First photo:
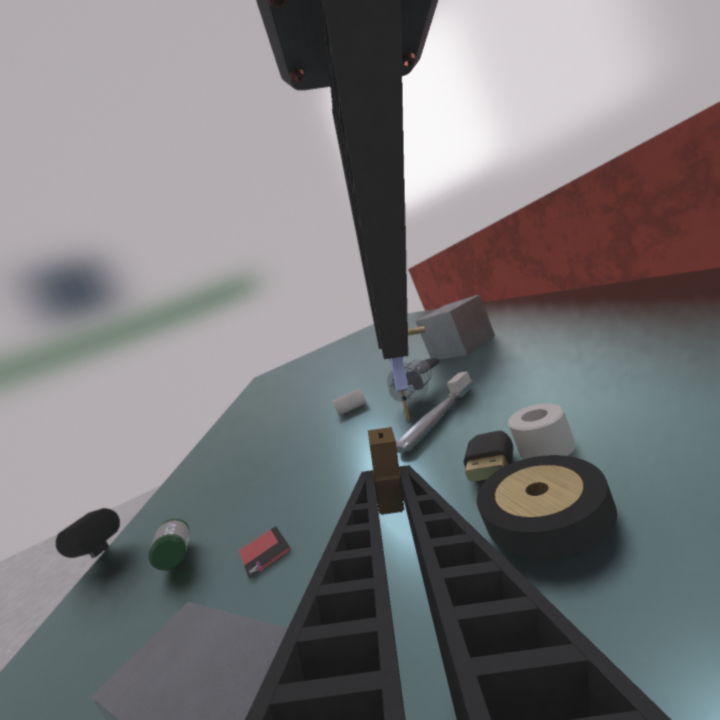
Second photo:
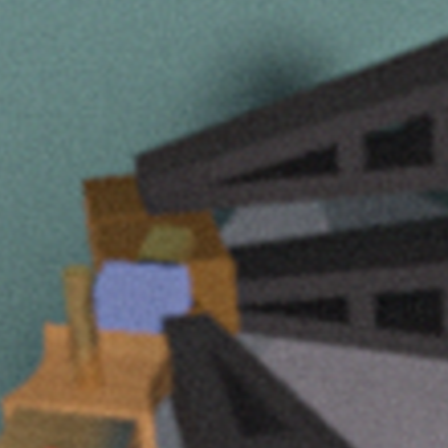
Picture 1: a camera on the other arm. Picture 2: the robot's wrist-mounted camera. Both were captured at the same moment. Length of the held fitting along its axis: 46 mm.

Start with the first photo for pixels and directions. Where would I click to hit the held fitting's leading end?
(408, 420)
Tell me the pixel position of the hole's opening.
(381, 435)
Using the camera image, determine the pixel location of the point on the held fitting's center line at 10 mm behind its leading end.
(402, 389)
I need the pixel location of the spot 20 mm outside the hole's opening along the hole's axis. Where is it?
(372, 373)
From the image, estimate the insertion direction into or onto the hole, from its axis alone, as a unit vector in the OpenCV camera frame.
[0.14, 0.97, 0.18]
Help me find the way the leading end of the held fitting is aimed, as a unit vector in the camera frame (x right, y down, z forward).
[0.17, 0.97, -0.19]
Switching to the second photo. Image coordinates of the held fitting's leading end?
(171, 231)
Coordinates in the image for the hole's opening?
(172, 304)
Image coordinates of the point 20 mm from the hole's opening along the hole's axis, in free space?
(210, 417)
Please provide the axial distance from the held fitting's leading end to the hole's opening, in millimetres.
3.5
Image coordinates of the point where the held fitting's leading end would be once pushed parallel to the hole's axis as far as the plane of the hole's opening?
(165, 215)
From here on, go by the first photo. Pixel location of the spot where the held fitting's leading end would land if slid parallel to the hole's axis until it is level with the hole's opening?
(409, 431)
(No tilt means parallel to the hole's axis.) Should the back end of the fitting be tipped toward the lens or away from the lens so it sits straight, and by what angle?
Toward the lens, 21°
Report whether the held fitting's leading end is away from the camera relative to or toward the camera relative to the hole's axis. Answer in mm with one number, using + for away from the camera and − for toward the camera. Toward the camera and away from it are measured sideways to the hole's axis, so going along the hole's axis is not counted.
0.5
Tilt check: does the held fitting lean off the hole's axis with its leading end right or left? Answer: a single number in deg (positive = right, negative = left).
3
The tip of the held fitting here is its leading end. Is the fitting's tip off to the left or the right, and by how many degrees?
The right, 3°
